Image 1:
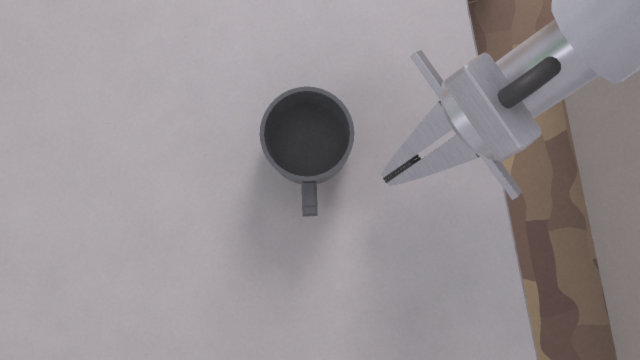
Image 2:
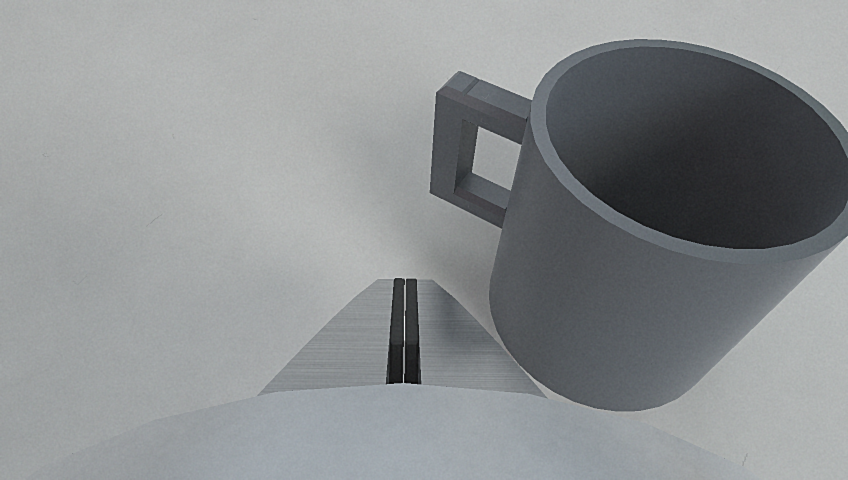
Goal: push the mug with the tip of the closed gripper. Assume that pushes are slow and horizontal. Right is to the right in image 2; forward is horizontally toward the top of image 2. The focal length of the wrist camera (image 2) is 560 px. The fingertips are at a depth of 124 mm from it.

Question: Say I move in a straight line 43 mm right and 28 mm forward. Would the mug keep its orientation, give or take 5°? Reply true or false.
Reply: true

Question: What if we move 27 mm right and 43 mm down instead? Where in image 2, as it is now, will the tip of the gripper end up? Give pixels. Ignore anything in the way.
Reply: (500, 391)

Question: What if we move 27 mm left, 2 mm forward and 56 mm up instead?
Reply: (217, 96)

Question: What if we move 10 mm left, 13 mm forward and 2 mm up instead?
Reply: (364, 261)

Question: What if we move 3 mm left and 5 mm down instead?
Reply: (393, 323)

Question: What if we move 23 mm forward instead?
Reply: (406, 232)
